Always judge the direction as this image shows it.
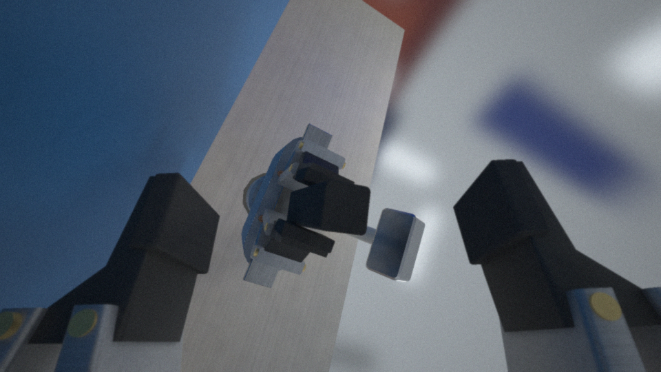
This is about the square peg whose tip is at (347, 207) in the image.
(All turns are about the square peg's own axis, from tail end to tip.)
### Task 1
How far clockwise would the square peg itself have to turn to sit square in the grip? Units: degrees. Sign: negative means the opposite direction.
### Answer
+13
